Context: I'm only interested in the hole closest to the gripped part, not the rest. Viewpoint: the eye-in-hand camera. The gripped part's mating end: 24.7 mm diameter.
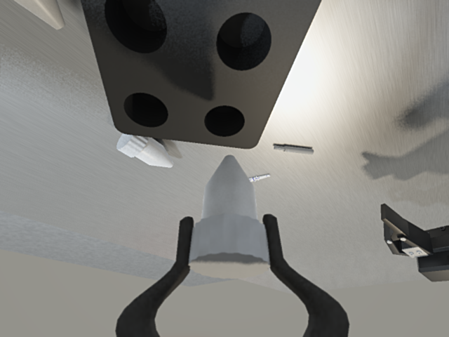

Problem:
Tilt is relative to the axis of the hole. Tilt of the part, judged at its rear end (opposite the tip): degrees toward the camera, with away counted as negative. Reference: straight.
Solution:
3.8°
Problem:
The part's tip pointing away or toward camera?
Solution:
away
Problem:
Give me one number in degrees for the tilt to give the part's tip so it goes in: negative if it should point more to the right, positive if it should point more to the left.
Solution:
+1.6°
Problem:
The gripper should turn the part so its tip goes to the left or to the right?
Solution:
So the tip goes to the left.
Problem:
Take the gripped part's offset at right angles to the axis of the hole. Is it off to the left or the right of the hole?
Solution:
right
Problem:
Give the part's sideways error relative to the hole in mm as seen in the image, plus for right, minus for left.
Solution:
+2.6 mm
